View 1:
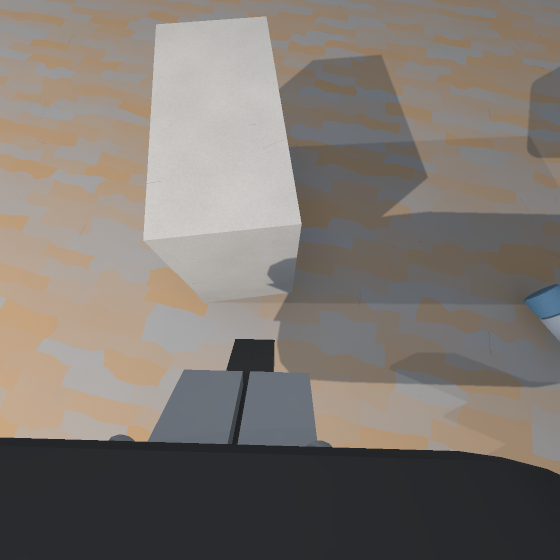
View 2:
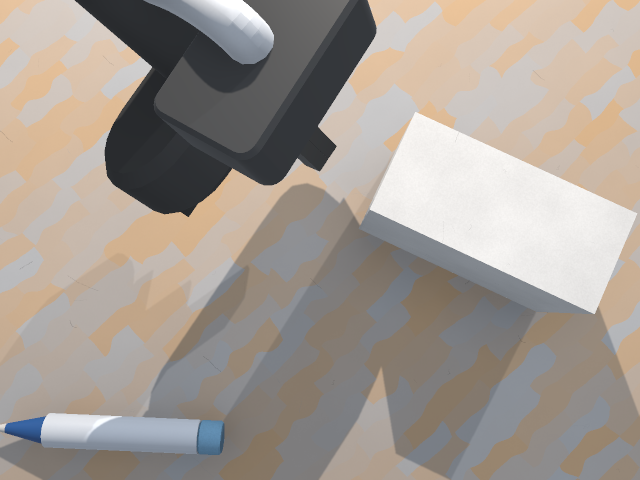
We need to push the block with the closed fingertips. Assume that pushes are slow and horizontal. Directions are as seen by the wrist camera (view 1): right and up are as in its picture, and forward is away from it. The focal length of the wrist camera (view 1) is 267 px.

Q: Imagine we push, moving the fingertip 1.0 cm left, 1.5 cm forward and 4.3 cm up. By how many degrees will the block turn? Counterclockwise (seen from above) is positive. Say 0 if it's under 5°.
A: 0

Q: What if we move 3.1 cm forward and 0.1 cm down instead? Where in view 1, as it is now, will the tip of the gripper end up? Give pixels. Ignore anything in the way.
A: (261, 336)

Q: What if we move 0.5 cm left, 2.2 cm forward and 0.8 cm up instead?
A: (249, 320)

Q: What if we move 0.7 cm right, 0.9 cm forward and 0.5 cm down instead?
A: (274, 355)
